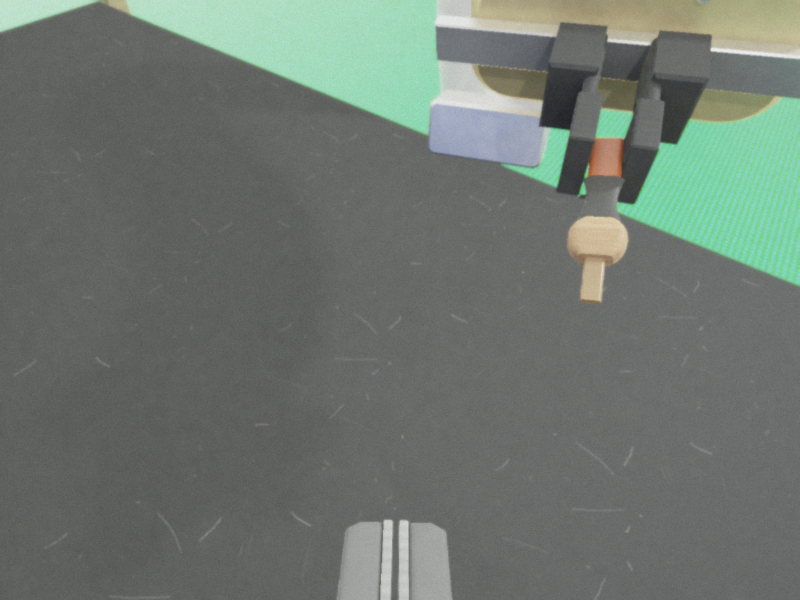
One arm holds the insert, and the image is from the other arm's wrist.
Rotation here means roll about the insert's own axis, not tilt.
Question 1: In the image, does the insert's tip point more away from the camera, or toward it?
toward
